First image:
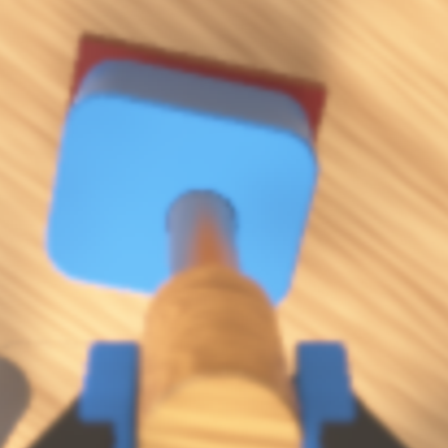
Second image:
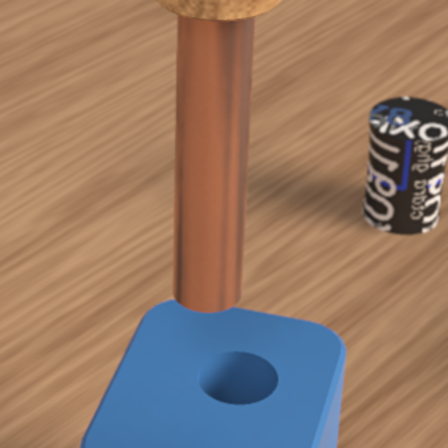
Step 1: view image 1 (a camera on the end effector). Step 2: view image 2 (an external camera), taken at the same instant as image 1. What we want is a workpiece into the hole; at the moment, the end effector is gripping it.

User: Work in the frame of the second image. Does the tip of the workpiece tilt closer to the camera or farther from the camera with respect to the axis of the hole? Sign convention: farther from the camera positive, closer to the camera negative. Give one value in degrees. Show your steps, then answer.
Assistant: Tip at (207, 291)
30 mm back along its center line: (213, 89)
If it were straight, that would be at (213, 93)
The difference has a component of 4.8 px farther from the camera
At about 4.2 px/mm, that's 4.8 / 4.2 = 1.1 mm
Its tail end leans asin(1.1 / 30) = 2° that way, so its tip points closer to the camera
=> -2
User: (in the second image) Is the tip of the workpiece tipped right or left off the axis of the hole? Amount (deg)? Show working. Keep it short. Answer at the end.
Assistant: Tip at (207, 291)
30 mm back along its center line: (213, 89)
If it were straight, that would be at (213, 93)
The difference has a component of 0.6 px right
At about 8.34 px/mm, that's 0.6 / 8.34 = 0.1 mm
Its tail end leans asin(0.1 / 30) = 0° that way
=> 0°
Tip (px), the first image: (200, 222)
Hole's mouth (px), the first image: (201, 224)
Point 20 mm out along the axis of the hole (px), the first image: (200, 265)
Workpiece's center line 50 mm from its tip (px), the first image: (212, 353)
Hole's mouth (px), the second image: (237, 377)
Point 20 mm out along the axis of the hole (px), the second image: (243, 260)
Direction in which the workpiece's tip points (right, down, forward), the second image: [-0.03, 0.84, 0.54]
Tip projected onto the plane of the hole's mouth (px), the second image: (204, 375)
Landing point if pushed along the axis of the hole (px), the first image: (201, 195)
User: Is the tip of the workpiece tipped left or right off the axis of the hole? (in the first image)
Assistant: Left
